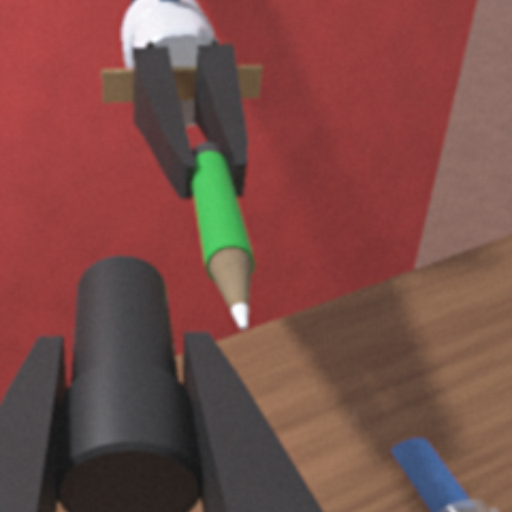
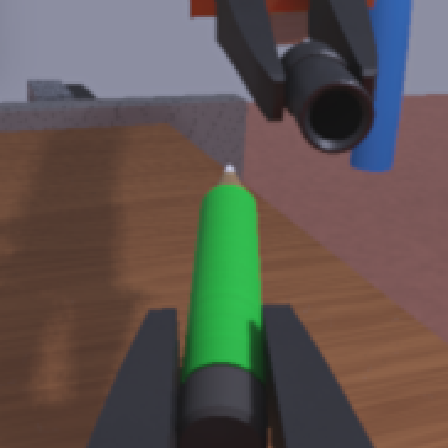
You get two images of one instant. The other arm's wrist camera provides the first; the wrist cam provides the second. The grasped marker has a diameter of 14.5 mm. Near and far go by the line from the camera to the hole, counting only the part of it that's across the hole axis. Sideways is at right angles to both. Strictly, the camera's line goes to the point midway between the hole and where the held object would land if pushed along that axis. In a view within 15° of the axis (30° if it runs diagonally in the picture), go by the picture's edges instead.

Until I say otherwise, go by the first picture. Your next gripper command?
Tilt the grasped marker's rear end 3 degrees to the left and 2 degrees nearer to the camera, pivoting on its leading end. Move the grasped marker 2.8 cm to the left and 1.9 cm nearer to the camera. Then slide it straight in.
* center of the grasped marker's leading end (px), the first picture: (243,327)
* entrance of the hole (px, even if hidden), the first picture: (121,291)
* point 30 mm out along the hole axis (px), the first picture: (119,228)
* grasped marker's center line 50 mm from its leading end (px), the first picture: (222,231)
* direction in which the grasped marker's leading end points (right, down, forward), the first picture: [-0.06, 0.53, -0.85]
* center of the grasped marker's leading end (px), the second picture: (229,168)
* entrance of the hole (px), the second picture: (337,118)
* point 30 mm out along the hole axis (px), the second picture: (359,151)
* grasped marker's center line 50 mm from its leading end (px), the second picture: (227,249)
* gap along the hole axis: 0.1 cm
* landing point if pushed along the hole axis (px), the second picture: (229,167)
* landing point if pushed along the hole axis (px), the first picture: (244,329)
